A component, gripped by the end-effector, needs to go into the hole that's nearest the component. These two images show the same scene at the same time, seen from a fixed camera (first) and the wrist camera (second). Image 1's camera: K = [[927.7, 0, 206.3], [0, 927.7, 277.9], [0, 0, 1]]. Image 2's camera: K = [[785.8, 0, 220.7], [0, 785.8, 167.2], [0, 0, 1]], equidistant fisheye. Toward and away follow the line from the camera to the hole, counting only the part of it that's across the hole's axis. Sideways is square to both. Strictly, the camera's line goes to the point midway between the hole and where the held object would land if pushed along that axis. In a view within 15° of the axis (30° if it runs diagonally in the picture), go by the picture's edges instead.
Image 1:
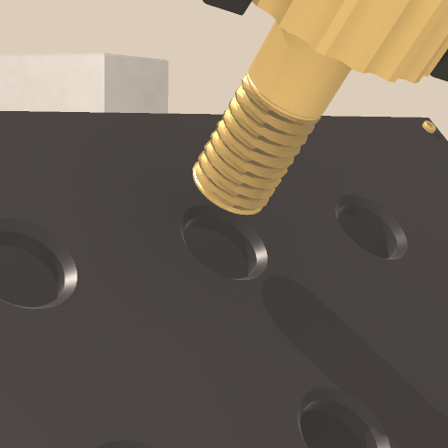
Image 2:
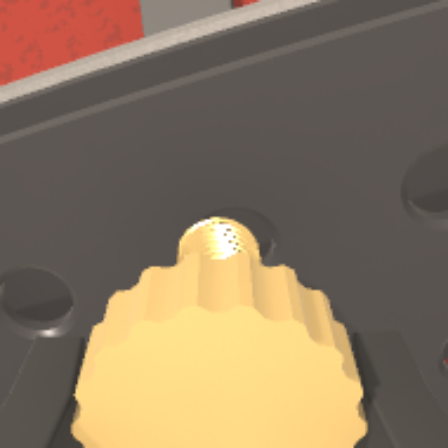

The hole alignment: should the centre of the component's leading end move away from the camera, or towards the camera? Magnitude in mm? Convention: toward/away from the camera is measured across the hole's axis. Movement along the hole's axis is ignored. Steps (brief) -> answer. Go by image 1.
Image 1: tip at (227, 189), hole at (224, 241)
Image 2: tip at (218, 254), hole at (234, 249)
Let g be the gap along the axis, d the offset away from image 1's camera, and s the offset to the right in image 1
s ≈ -6.7 mm
In image 1 it looks 10.7 mm out along the axis: 0.8 g + 0.6 d + 0.01 s = 10.7
In image 2 it looks 0.9 mm out along the axis: 0.5 g - 0.67 d + 0.56 s = 0.9
Solving: g = 12.0 mm, d = 2.0 mm
Answer: towards, 2.0 mm
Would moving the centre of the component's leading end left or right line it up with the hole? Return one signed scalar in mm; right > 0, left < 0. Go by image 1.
6.7
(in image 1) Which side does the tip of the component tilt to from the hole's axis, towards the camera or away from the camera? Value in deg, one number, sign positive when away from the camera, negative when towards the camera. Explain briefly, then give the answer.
If it were straight, the component would be seen about 56° from end-on
It's seen about 60° from end-on
Its back end leans 60 - 56 = 4° away from the camera, so its tip points towards the camera
Answer: -4
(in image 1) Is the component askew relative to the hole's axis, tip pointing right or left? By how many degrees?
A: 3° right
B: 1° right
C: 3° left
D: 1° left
A
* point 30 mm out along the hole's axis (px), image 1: (286, 155)
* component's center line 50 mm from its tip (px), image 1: (333, 11)
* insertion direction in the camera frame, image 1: [-0.45, 0.62, 0.64]
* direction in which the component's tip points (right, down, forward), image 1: [-0.43, 0.69, 0.59]
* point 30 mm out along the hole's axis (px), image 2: (237, 316)
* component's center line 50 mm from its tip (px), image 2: (219, 371)
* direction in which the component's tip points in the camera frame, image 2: [0.00, -0.32, 0.95]
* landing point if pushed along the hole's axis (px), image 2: (218, 230)
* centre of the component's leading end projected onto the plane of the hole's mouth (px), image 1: (205, 221)
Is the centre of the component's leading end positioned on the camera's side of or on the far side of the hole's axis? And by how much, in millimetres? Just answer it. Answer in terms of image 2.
camera's side, 5.8 mm
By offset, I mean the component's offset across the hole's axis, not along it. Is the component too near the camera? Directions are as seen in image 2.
Yes
